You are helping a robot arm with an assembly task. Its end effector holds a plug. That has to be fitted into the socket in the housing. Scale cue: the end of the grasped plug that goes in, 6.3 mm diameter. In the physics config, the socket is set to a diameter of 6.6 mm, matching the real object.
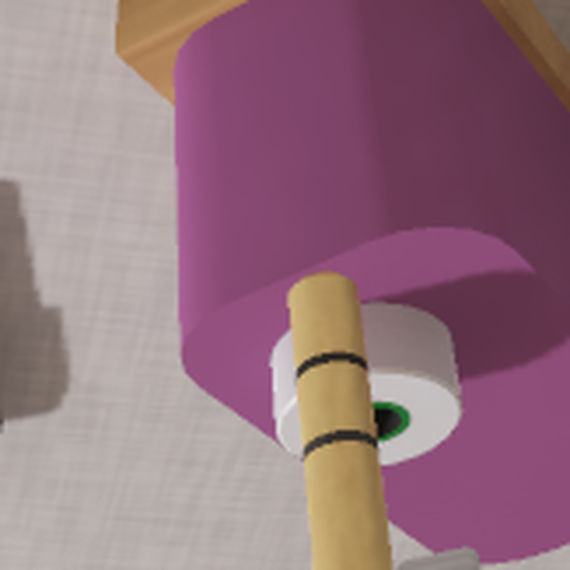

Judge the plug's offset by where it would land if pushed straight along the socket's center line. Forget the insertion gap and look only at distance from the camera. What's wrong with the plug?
Too close to the camera.
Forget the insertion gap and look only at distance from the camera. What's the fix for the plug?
Move it away from the camera.
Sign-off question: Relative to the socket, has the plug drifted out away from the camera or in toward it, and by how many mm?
In toward the camera, 28 mm
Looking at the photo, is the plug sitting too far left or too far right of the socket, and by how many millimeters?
Too far left, 3 mm
